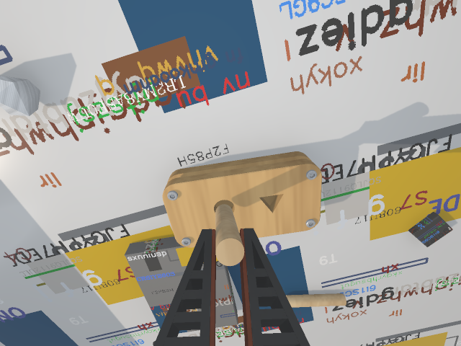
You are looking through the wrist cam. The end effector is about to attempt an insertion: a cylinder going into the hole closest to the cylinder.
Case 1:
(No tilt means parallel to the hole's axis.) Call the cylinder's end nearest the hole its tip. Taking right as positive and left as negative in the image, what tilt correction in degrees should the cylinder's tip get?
2°
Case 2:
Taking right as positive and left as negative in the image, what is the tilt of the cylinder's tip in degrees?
-2°
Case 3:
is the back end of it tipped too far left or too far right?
right
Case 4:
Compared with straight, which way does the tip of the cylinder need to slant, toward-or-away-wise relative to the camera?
Toward the camera
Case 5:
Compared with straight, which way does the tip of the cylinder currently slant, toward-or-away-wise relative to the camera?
Away from the camera
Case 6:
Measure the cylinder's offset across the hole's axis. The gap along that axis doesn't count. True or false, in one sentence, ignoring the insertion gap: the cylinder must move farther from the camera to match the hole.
True, it must move farther from the camera.
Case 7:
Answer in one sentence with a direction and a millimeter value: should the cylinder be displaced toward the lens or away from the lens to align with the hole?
It should be displaced 1.7 mm away from the lens.
